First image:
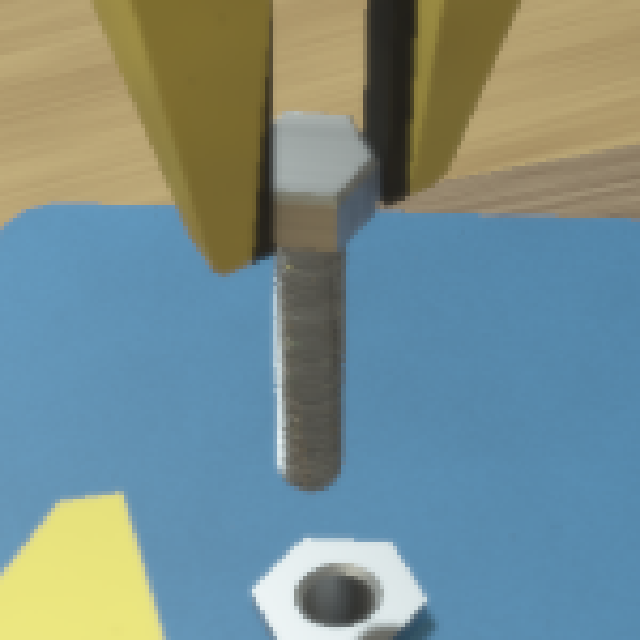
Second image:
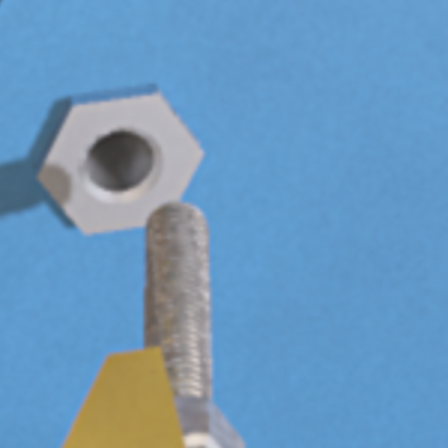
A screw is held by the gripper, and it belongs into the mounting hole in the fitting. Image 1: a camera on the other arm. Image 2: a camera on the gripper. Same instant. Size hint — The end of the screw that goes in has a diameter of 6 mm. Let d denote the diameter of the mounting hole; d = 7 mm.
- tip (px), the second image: [176, 226]
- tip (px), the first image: [310, 467]
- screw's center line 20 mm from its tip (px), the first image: [310, 329]
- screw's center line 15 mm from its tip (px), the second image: [176, 310]
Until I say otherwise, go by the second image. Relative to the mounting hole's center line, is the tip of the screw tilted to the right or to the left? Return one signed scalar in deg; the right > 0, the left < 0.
10
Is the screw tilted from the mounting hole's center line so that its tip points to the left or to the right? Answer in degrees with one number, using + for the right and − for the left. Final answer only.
10
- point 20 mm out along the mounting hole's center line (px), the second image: [158, 266]
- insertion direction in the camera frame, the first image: [0.09, 0.67, 0.74]
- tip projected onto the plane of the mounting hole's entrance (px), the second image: [148, 153]
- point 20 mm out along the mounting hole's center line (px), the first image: [327, 442]
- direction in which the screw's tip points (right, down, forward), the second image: [0.00, -0.49, 0.87]
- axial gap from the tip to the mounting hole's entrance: 14.8 mm
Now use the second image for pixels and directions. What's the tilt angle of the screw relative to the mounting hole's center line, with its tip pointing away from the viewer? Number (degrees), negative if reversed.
4
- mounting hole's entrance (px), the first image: [338, 595]
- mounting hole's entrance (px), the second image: [121, 165]
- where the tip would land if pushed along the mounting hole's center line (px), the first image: [318, 578]
